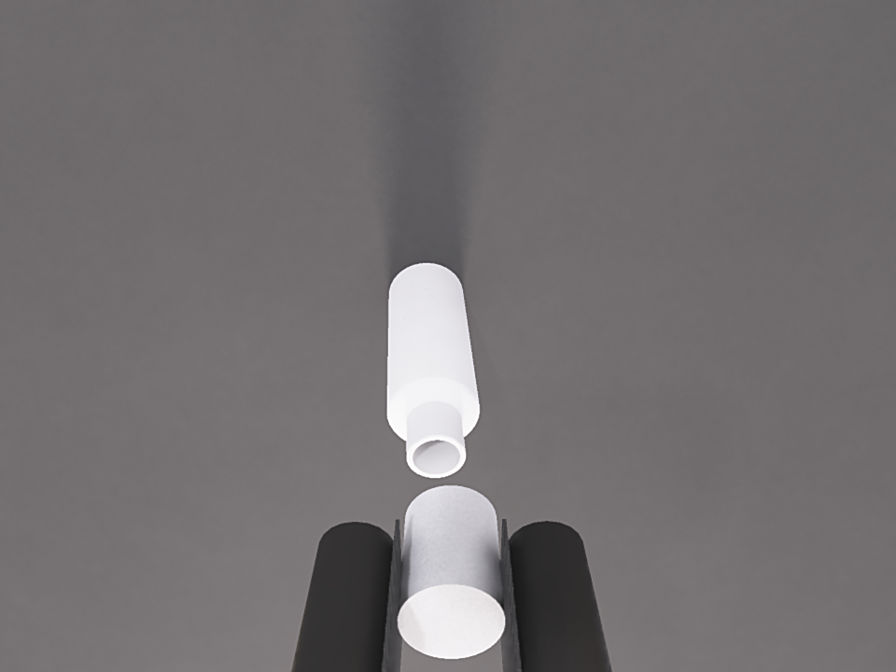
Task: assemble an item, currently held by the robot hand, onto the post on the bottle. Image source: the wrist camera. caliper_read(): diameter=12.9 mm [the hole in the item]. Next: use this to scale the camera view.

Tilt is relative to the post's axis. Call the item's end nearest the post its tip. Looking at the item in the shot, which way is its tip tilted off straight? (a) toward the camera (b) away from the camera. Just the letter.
b
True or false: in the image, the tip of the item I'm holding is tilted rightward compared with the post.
True
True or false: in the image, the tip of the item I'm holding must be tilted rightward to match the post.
False
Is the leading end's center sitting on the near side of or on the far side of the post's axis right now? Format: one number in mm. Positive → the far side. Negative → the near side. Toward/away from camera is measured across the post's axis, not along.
0.6
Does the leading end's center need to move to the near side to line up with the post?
Yes
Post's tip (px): [436, 457]
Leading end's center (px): [450, 520]
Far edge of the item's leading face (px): [452, 553]
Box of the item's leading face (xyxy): [405, 484, 496, 553]
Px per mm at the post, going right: 4.8
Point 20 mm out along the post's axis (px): [441, 533]
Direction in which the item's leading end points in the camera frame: [0.00, -0.48, 0.88]
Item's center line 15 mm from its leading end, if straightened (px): [456, 587]
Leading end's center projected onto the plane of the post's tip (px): [446, 458]
